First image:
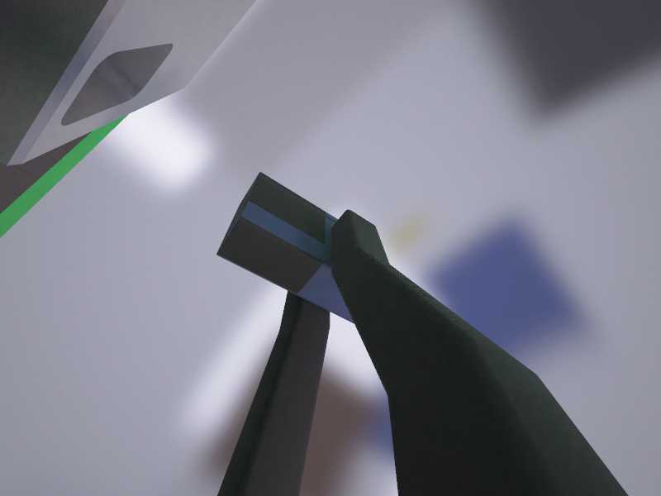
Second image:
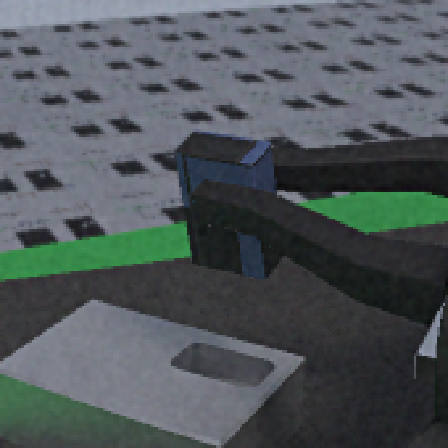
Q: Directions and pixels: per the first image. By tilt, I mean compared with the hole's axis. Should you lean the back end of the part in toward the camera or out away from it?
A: away
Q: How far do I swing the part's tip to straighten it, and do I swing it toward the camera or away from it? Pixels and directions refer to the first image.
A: 5°, toward the camera
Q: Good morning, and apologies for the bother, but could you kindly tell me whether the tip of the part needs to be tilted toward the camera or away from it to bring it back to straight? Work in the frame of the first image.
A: Toward
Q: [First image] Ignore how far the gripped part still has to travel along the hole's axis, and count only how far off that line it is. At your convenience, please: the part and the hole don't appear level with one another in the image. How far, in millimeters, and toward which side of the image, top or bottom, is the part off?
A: Toward the bottom, 4.6 mm
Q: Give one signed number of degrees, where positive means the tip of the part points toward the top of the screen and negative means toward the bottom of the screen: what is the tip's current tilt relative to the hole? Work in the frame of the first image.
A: -12
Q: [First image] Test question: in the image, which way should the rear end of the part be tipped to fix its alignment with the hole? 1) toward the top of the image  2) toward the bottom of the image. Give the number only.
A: 2
